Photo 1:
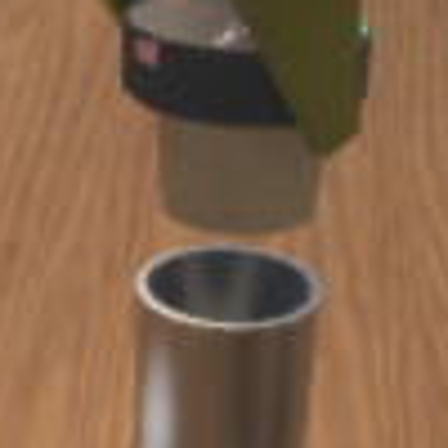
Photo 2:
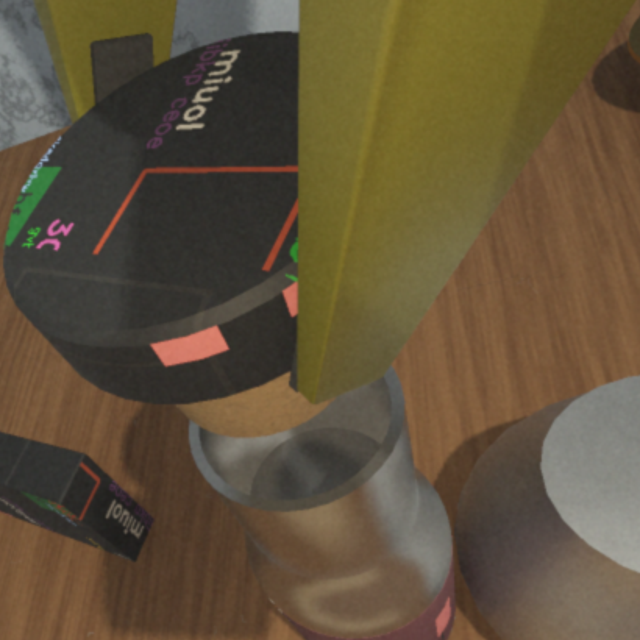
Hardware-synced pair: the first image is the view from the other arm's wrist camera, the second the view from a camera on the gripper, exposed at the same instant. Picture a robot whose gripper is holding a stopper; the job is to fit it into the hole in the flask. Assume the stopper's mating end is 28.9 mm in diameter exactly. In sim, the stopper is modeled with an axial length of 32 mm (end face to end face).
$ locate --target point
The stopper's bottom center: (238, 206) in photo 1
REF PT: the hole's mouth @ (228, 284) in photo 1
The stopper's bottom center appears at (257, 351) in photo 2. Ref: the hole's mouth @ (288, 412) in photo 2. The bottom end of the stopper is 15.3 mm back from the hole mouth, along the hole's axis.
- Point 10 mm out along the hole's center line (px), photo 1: (232, 232)
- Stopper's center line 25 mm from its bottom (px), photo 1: (245, 59)
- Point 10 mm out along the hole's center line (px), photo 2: (272, 376)
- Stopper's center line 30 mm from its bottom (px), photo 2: (178, 179)
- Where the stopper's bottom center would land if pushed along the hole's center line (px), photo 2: (283, 409)
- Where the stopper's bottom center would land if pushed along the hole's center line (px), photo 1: (233, 286)
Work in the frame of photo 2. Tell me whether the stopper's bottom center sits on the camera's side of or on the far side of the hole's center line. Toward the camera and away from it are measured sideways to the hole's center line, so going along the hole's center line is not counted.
Far side
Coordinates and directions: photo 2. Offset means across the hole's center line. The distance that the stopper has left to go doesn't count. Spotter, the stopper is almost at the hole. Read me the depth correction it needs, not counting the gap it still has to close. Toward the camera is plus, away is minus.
+1 mm
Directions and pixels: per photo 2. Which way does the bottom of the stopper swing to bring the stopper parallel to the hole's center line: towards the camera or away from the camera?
Towards
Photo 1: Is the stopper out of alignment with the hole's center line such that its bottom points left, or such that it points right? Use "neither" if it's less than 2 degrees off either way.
neither
